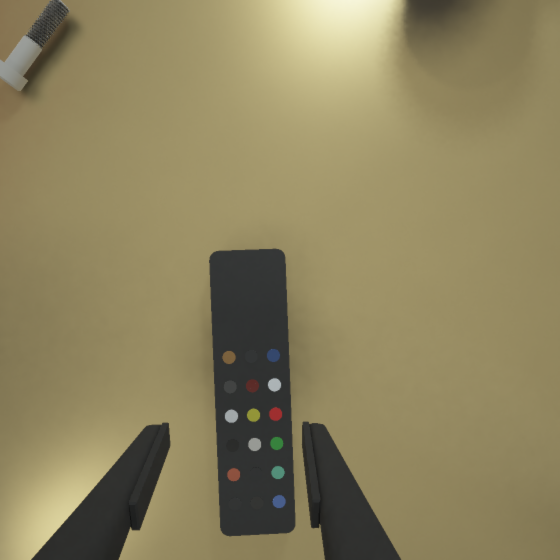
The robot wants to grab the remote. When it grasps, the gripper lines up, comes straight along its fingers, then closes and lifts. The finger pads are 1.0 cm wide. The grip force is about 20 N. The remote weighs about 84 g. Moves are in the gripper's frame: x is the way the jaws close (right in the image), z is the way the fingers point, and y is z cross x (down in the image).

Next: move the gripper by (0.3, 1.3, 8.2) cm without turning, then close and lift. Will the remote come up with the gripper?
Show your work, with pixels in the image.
Open fingertips: (212, 360) and (296, 360)
Their height above the table: 0.4 cm
Way in: clear.
The fingers overlap it by 1.5 cm from their tips.
Width at the pads: 4.0 cm
Once gripped, the pads press on it head-on.
Weight: about 84 g
Center of mass: (253, 388)
The pads can hold that.
Answer: Yes

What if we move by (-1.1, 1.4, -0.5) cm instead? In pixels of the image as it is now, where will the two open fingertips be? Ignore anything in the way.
(139, 475) and (273, 473)

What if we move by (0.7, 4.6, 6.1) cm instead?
(217, 433) and (305, 432)
